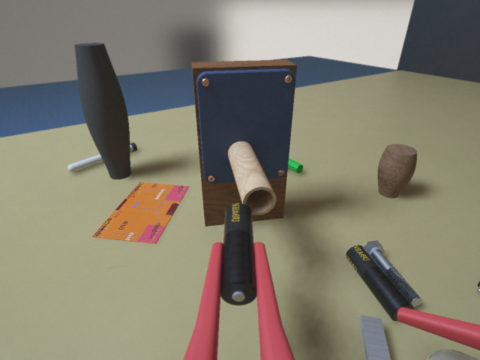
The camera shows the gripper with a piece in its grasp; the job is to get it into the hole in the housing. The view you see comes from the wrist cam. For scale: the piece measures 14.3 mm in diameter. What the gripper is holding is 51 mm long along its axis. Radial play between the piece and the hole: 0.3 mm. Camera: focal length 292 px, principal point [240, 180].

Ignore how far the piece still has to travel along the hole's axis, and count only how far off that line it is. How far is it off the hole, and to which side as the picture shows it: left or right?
13 mm to the left
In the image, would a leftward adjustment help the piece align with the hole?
No
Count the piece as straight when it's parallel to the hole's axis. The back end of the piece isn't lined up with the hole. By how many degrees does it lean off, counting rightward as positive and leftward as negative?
-9°
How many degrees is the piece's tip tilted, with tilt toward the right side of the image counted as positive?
9°
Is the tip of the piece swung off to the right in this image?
Yes.
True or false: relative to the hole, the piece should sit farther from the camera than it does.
False
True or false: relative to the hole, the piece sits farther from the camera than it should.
True
